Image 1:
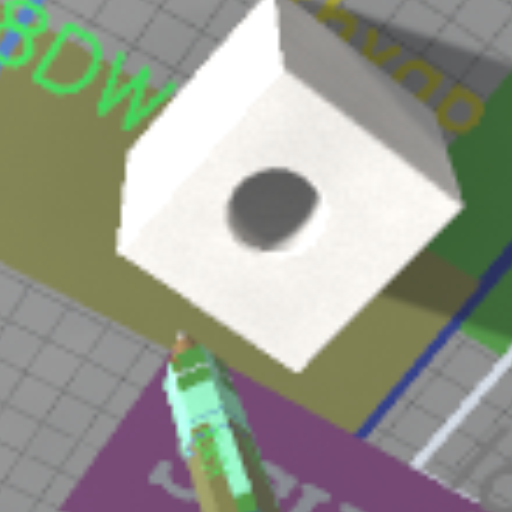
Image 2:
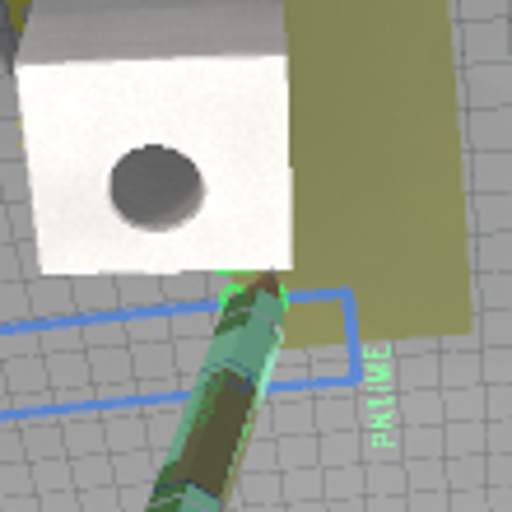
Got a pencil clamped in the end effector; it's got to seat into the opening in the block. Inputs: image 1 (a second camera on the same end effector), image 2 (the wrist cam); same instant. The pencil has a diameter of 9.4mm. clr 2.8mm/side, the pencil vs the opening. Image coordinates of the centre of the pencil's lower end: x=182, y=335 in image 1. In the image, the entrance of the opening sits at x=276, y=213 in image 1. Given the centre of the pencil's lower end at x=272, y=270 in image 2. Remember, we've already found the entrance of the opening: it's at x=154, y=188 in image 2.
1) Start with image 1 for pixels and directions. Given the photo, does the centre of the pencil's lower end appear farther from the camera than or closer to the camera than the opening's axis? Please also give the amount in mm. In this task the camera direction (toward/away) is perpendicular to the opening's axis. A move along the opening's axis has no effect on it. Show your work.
Image 1: leading end at x=182, y=335, opening at x=276, y=213
Image 2: leading end at x=272, y=270, opening at x=154, y=188
Let g be the gap along the axis, d the offset away from image 1's camera, and s the offset to the right in image 1
s ≈ -15.2 mm
In image 1 it looks 17.4 mm out along the axis: 0.44 g + 0.9 d + 0.06 s = 17.4
In image 2 it looks 10.4 mm out along the axis: 0.46 g - 0.67 d - 0.58 s = 10.4
Solving: g = 19.3 mm, d = 10.9 mm
Answer: farther, 10.9 mm
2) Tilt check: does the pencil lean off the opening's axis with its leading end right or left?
left
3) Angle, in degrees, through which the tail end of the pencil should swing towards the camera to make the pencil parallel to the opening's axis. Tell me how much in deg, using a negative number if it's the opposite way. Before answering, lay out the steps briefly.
If it were straight, the pencil would be seen about 30° from end-on
It's seen about 25° from end-on
Its tail end leans 30 - 25 = 5° closer to the camera, so its leading end points farther from the camera
Answer: -5
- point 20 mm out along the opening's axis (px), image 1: x=281, y=270
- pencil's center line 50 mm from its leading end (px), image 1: x=234, y=493
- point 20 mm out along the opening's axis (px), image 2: x=148, y=248
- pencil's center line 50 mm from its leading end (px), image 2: x=207, y=451
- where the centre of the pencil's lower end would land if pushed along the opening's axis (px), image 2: x=270, y=210
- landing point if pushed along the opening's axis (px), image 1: x=183, y=276
